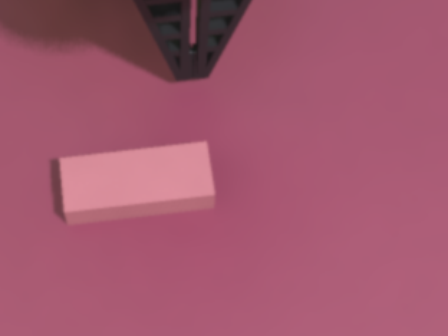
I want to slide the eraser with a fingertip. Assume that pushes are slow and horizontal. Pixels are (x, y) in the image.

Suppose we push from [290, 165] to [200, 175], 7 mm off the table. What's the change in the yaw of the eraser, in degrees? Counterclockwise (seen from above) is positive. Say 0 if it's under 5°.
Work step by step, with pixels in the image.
In the image, it goes mostly left.
The center of mass is at [137, 183].
The push's line passes through the center of mass.
Pushing left, through the center of mass, slides it with almost no turn.
Answer: 0
